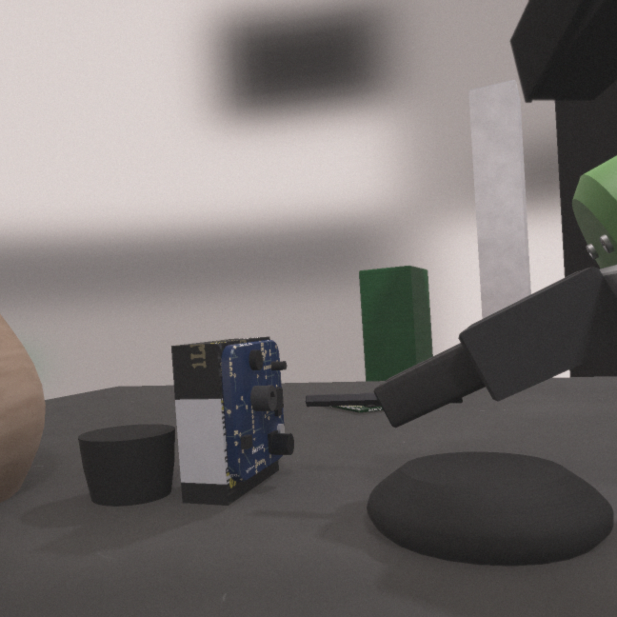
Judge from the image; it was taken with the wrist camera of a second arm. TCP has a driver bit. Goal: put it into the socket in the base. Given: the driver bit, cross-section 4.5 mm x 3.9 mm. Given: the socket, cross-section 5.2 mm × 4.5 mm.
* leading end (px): [306, 400]
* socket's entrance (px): [272, 398]
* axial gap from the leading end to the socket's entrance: 11.1 mm
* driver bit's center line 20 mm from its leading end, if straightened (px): [364, 399]
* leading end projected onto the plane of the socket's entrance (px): [276, 401]
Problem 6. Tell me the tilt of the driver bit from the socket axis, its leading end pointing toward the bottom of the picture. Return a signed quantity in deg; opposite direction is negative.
1
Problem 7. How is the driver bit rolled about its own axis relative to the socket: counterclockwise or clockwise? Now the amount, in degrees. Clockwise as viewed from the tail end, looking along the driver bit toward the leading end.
Unclear from this view: somewhere between 3 deg clockwise and 33 deg counterclockwise. I'd look again from closer, or from another side.
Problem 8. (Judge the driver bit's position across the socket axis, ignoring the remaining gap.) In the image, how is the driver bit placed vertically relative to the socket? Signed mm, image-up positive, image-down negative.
-1.1 mm
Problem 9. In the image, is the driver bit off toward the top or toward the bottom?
Bottom
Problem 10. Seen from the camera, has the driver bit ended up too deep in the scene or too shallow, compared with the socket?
Too deep
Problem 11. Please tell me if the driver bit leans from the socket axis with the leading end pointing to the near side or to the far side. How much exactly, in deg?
near side, 3 deg
